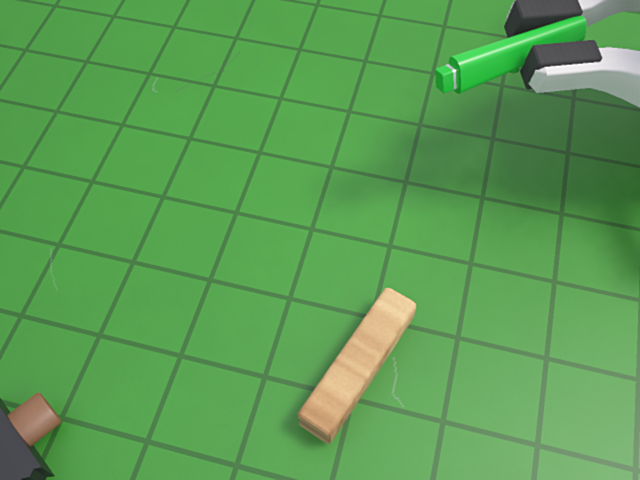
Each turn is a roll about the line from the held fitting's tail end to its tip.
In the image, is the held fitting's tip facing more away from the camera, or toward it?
toward
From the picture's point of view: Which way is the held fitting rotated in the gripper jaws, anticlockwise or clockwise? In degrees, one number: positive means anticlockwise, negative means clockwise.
24
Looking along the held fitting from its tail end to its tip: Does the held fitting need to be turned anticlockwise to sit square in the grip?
yes
